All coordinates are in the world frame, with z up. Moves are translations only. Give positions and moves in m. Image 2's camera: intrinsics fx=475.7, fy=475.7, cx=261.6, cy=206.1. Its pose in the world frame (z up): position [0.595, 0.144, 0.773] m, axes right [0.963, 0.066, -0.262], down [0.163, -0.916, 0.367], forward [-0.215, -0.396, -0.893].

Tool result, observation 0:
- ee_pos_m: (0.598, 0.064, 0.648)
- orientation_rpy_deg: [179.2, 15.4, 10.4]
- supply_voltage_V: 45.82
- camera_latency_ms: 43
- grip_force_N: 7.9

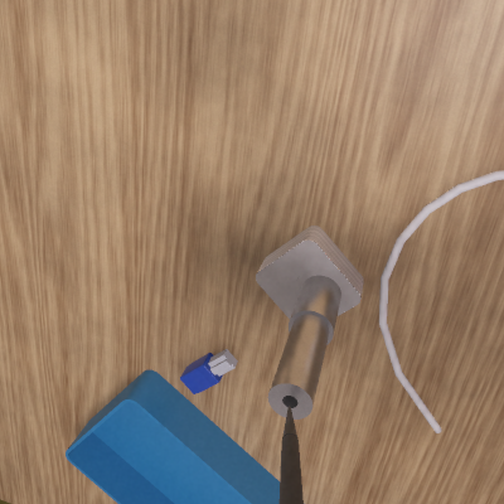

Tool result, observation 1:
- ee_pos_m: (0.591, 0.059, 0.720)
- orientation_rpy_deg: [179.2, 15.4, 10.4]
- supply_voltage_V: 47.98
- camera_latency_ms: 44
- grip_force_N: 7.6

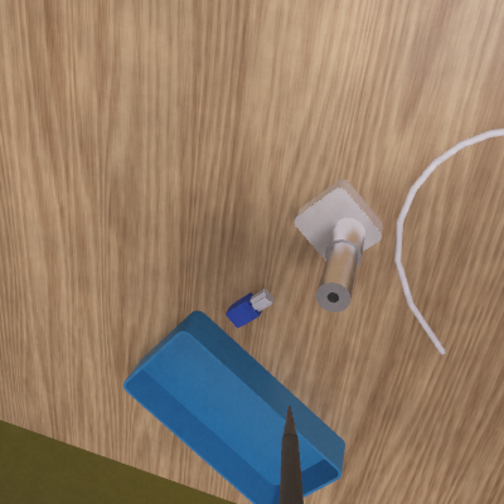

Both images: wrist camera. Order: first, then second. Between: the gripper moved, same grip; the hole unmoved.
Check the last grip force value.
7.6 N
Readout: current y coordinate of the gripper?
0.059
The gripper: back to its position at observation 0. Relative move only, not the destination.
(0.007, 0.005, -0.072)
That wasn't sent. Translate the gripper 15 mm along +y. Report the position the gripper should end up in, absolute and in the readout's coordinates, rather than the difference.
(0.591, 0.074, 0.720)
